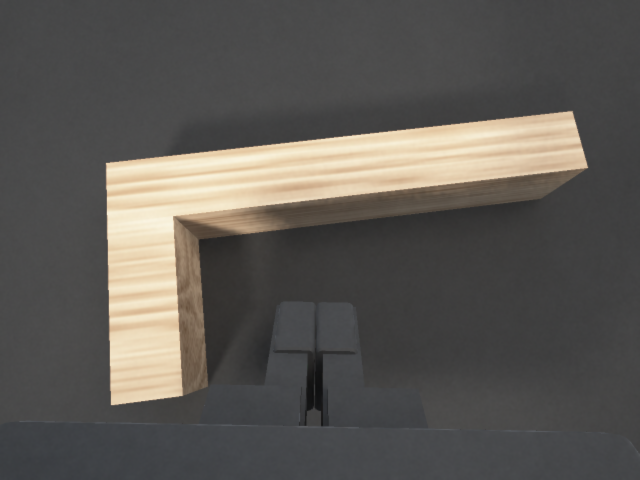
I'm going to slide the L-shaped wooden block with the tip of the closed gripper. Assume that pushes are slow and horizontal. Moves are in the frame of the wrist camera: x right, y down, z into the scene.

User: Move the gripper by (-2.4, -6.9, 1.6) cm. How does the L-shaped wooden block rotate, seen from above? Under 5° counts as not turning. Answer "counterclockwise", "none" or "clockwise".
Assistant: clockwise

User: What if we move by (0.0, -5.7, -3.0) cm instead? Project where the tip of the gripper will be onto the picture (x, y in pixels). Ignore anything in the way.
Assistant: (314, 100)

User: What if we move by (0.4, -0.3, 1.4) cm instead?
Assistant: (329, 311)

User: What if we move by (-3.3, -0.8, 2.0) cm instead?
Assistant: (217, 294)

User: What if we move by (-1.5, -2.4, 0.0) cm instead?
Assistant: (263, 247)

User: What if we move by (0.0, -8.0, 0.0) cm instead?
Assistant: (315, 53)

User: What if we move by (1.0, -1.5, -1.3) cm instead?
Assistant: (352, 284)
